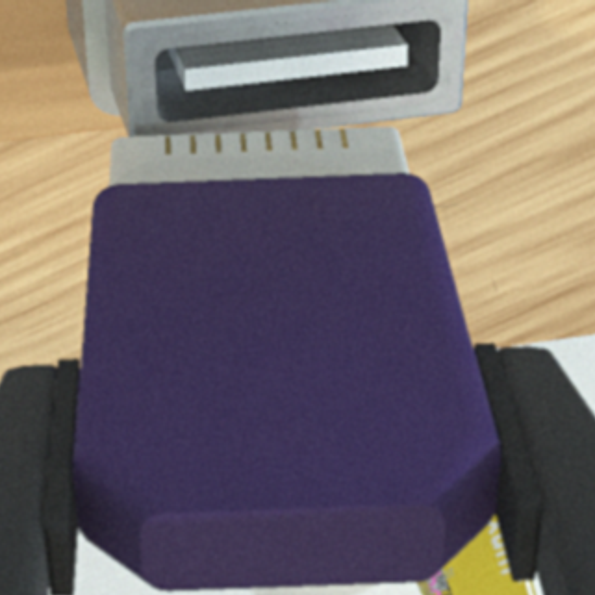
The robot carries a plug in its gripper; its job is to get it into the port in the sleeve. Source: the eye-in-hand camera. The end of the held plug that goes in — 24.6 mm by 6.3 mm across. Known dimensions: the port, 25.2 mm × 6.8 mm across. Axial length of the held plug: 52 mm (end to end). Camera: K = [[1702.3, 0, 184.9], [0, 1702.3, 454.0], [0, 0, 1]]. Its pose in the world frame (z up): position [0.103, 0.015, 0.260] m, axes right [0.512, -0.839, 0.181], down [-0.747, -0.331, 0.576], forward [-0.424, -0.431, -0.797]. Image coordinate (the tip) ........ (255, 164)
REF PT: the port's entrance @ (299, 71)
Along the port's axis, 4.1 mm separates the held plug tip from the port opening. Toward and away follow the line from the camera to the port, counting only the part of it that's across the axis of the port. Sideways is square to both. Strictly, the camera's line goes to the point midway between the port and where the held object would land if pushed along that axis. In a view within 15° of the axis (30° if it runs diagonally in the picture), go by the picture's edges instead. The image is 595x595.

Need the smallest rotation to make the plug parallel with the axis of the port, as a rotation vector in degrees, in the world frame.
[8, 5, 0]

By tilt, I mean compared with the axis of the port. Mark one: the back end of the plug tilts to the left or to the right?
left
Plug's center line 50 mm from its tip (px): (289, 523)
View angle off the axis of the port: 27°

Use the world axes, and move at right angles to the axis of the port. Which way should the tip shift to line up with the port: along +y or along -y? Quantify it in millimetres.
-y, 0.6 mm

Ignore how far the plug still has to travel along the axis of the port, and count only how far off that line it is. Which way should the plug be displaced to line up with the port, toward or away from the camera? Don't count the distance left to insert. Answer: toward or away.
toward

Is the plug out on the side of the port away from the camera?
Yes

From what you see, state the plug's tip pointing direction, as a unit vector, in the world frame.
[0.09, -0.15, -0.99]

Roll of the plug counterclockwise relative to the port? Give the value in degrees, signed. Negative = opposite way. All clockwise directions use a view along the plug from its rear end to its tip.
0

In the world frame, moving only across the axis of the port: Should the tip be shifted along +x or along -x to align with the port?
+x
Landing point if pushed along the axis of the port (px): (245, 143)
